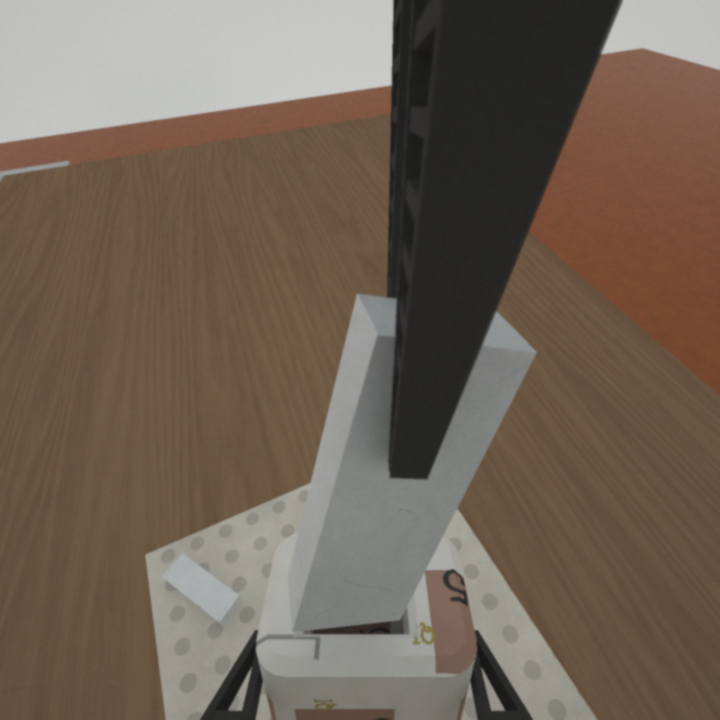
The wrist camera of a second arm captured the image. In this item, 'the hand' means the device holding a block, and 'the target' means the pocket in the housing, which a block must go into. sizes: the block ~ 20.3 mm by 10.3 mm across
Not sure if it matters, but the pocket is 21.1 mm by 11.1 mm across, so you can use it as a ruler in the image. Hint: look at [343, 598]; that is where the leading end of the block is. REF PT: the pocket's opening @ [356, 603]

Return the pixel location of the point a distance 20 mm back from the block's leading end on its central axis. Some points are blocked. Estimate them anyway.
[367, 531]
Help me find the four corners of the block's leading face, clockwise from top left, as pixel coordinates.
[287, 577], [386, 569], [400, 620], [292, 632]
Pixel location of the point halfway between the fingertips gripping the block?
[403, 432]
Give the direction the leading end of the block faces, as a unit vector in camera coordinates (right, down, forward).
[-0.23, 0.83, 0.51]
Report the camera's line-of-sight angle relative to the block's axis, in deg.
32
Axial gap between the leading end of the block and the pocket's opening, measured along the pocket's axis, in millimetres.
8.1 mm
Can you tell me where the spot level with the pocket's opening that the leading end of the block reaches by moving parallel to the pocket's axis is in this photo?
[344, 623]
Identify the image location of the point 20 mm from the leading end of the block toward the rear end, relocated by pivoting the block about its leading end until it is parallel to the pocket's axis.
[340, 526]
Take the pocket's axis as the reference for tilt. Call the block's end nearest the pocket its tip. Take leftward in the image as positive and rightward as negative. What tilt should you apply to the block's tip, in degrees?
-13°
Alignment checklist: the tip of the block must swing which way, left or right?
right
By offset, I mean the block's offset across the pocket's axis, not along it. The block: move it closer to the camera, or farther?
Farther
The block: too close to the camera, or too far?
Too close
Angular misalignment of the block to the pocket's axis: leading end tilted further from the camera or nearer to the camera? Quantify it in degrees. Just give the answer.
3° further
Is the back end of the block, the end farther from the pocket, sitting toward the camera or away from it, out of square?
Toward the camera
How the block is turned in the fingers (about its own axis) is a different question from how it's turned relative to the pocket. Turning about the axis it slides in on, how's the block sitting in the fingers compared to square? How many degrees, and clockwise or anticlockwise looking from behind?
14 degrees anticlockwise
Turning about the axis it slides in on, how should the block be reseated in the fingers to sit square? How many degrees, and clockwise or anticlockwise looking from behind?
14 degrees clockwise
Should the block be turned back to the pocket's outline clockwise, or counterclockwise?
clockwise
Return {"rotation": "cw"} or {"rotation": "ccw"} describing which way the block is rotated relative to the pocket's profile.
{"rotation": "ccw"}
